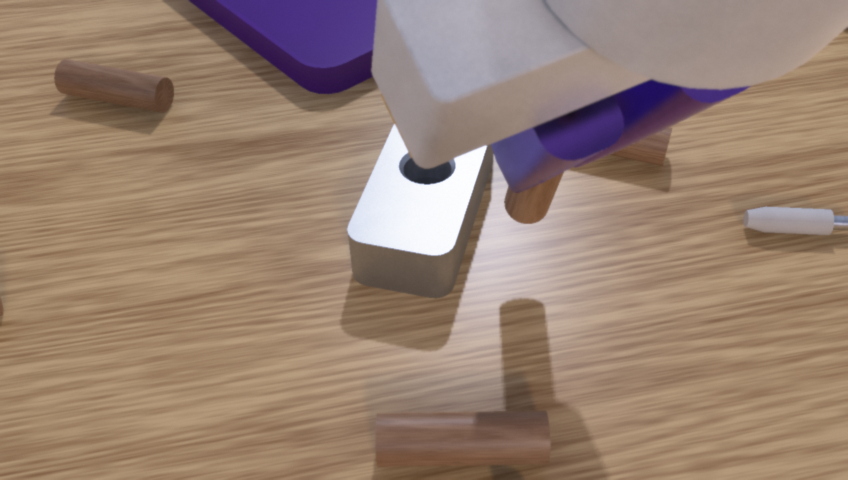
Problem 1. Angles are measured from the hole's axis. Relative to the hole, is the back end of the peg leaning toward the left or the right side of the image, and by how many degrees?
Toward the right side, 4 degrees
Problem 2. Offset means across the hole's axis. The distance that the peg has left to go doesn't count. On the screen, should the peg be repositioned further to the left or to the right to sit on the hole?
It should be repositioned further to the left.
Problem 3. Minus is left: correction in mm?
-36.3 mm
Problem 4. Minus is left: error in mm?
36.3 mm
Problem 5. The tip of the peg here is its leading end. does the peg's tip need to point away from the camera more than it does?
no
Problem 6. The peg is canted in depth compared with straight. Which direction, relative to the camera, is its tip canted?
Away from the camera
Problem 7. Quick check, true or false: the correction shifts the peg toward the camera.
False
